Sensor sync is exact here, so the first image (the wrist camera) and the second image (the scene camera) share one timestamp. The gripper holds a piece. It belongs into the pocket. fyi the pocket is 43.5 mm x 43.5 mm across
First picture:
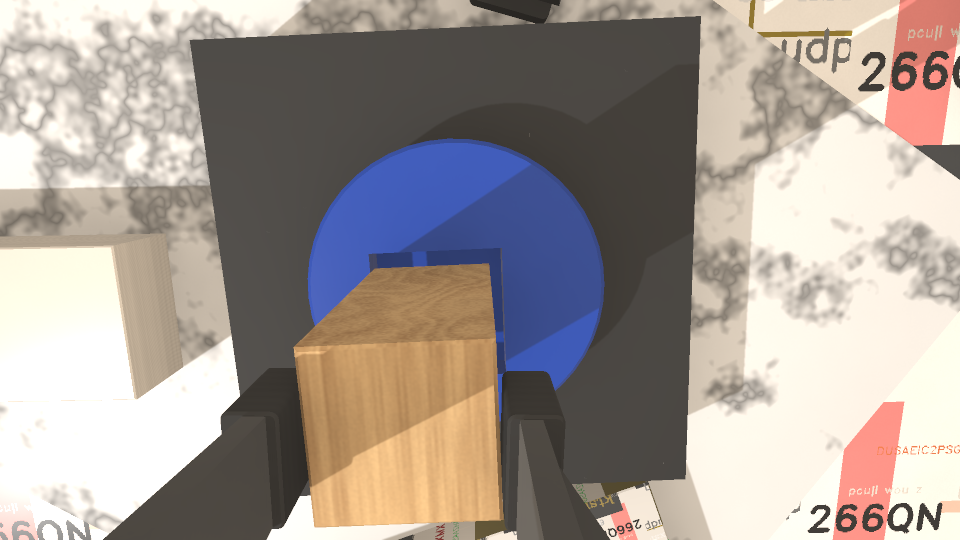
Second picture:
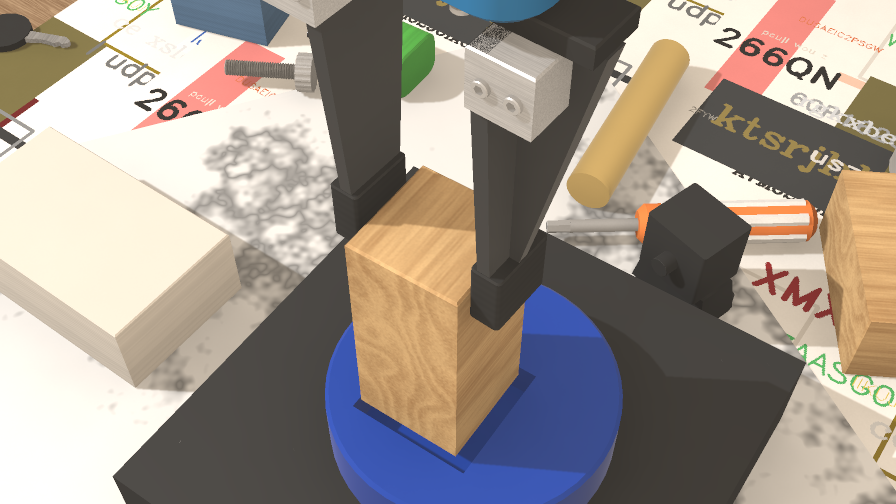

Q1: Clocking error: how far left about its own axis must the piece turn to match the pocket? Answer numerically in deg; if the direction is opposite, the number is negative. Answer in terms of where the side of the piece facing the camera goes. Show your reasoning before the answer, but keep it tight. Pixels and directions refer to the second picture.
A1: Across its tip, its midline runs from (396, 362) to (485, 414)
Matched to the pocket, that would run from (396, 362) to (485, 414)
So it's rolled about 0°
Final answer: 0
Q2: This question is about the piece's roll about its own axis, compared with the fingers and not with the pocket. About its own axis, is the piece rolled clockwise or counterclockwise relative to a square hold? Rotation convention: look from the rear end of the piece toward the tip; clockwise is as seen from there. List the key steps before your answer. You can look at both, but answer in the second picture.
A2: Across its tip, its midline runs from (396, 362) to (485, 414)
Square in the fingers, that would run from (398, 360) to (483, 416)
So it's rolled about 3° counterclockwise
Final answer: counterclockwise
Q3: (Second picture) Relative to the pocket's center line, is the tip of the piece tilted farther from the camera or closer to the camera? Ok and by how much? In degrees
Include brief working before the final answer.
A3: If it were straight, the piece would be seen about 32° from end-on
It's seen about 33° from end-on
Its rear end leans 33 - 32 = 1° farther from the camera, so its tip points closer to the camera
Final answer: closer, 1 deg
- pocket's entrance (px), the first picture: (439, 315)
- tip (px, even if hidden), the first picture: (435, 320)
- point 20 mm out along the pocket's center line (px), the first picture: (434, 333)
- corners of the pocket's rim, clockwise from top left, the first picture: (368, 253), (501, 247), (506, 373), (379, 379)
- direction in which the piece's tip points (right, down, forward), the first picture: [0.00, -0.19, 0.98]
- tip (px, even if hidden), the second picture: (440, 388)
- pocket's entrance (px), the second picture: (445, 391)
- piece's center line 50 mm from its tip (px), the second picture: (439, 295)
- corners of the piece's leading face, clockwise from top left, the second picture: (427, 327), (515, 376), (454, 454), (364, 400)
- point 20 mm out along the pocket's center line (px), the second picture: (445, 357)
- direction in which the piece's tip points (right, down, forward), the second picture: [0.00, 0.64, 0.77]
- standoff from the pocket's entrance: 2.2 mm
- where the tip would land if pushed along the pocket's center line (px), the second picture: (440, 391)
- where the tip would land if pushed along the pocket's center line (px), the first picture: (435, 318)
